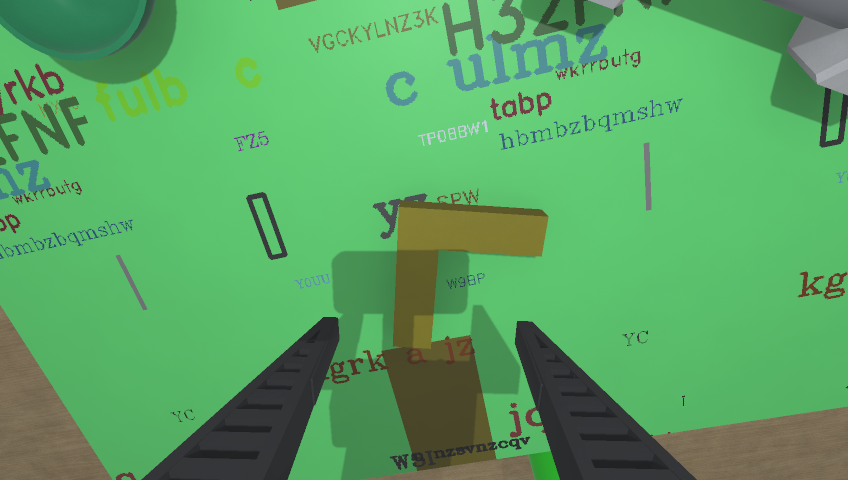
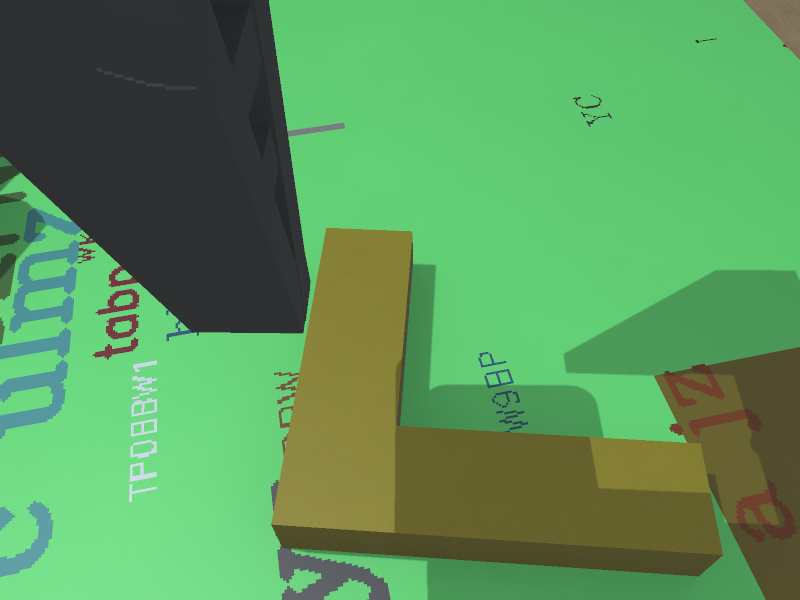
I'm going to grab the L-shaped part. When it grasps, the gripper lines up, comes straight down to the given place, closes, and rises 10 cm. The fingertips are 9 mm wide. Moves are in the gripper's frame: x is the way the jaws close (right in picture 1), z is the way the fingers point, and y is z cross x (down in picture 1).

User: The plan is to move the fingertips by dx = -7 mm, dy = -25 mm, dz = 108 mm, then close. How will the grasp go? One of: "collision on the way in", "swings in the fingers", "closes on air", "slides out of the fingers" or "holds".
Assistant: closes on air

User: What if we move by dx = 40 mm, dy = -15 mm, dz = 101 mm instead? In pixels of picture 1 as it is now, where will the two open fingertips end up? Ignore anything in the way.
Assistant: (444, 210) and (554, 212)

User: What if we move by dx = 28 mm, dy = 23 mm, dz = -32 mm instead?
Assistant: (412, 453) and (622, 458)
